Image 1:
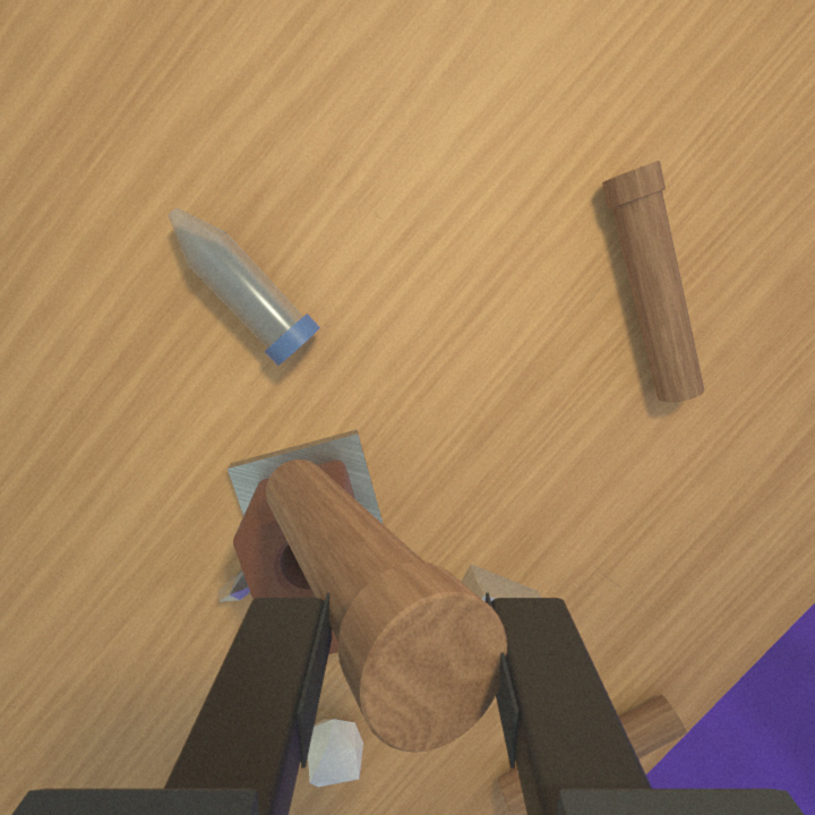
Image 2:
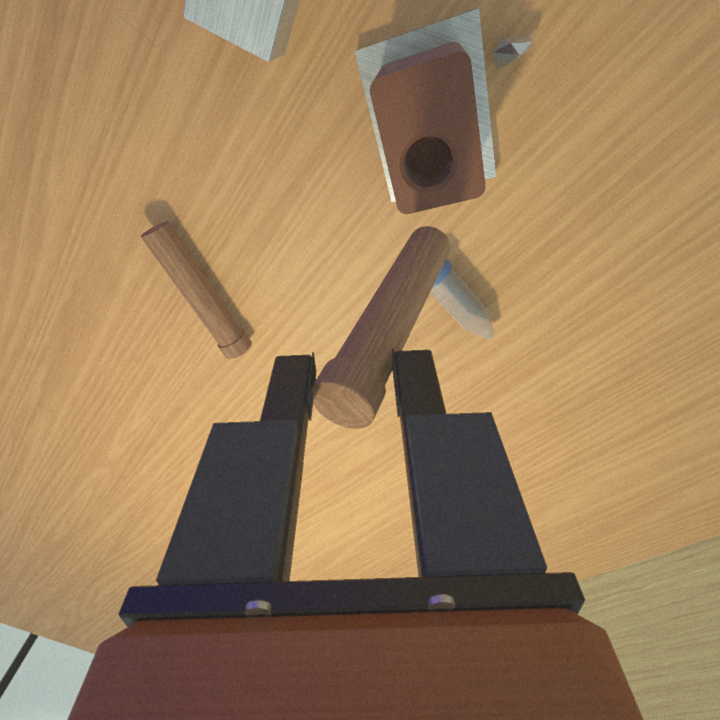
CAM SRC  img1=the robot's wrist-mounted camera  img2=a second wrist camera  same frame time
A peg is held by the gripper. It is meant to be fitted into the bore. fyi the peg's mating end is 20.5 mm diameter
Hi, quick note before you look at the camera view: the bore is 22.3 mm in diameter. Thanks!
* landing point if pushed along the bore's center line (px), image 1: (300, 477)
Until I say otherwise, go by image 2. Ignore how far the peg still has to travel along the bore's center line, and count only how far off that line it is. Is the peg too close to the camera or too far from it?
Too far
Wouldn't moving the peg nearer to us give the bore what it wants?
Yes
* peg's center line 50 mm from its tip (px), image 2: (395, 307)
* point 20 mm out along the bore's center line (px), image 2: (428, 177)
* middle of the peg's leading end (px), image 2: (429, 245)
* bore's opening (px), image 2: (428, 163)
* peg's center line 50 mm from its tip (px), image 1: (336, 540)
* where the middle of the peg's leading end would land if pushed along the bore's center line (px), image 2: (429, 235)
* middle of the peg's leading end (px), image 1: (297, 489)
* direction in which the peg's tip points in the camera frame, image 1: [-0.39, -0.09, 0.91]
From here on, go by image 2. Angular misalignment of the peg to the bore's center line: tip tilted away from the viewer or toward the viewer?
toward
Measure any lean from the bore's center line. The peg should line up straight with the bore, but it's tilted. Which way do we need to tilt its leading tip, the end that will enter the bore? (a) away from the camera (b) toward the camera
a
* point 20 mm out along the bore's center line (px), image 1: (306, 596)
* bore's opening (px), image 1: (310, 565)
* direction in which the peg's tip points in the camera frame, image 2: [0.38, -0.67, 0.64]
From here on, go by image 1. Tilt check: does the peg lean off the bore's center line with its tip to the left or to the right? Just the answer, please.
left
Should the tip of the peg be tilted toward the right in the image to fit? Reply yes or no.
yes
